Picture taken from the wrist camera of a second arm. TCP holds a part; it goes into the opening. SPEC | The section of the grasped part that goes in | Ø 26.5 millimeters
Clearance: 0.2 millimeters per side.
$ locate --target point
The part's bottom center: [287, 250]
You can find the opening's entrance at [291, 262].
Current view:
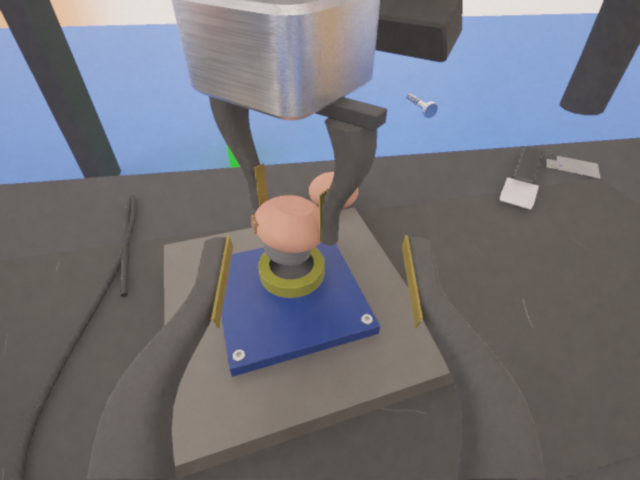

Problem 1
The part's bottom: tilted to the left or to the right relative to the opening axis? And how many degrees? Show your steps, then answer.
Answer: Bottom at [287, 250]
30 mm back along its center line: [293, 205]
If it were straight, that would be at [284, 208]
The difference has a component of 9.9 px to the right
At about 1.94 px/mm, that's 9.9 / 1.94 = 5.1 mm
Its back end leans asin(5.1 / 30) = 10° that way, so its bottom points to the left
Final answer: 10 deg left

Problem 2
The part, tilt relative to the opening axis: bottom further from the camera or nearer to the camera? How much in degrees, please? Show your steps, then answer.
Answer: Bottom at [287, 250]
30 mm back along its center line: [293, 205]
If it were straight, that would be at [284, 208]
The difference has a component of 3.2 px further from the camera
At about 1.16 px/mm, that's 3.2 / 1.16 = 2.8 mm
Its back end leans asin(2.8 / 30) = 5° that way, so its bottom points nearer to the camera
Final answer: 5 deg nearer

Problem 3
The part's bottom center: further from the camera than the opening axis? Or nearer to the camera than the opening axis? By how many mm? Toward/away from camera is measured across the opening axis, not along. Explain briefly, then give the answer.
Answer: Bottom at [287, 250], opening at [291, 262]
Gap along the axis ≈ 12.3 mm
Pushed straight in, it lands at [288, 265]
Its miss has a component of 2.9 px nearer to the camera
Scale that way ≈ 1.21 px/mm
Offset = 2.9 / 1.21 = 2.4 mm
Final answer: 2.4 mm nearer
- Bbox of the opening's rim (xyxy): [269, 247, 314, 279]
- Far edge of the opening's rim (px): [290, 247]
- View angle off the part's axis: 52 deg
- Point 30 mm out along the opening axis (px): [289, 223]
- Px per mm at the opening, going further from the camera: 1.2
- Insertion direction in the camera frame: [-0.01, 0.75, 0.67]
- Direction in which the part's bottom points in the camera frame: [-0.17, 0.80, 0.57]
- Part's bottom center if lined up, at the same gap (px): [290, 247]
